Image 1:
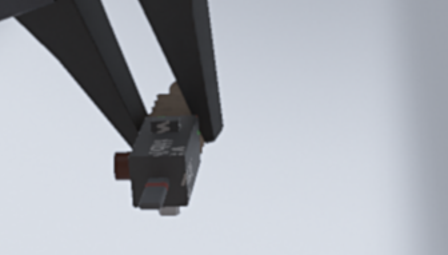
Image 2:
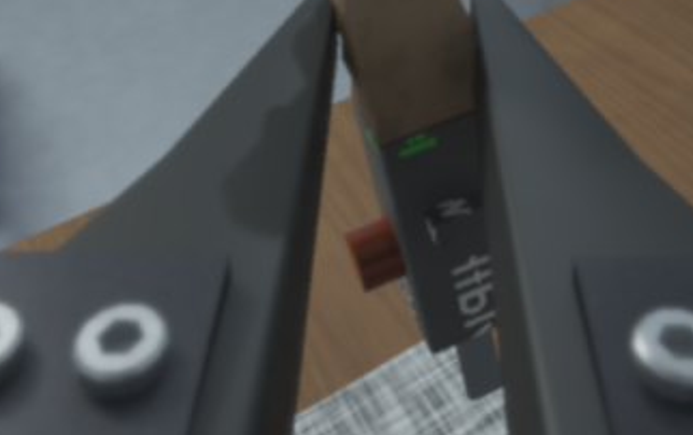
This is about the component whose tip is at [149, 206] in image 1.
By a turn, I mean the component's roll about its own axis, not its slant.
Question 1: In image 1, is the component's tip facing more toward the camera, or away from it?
Toward
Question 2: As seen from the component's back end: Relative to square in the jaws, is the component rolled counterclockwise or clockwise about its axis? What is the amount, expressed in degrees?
Counterclockwise, 19 degrees
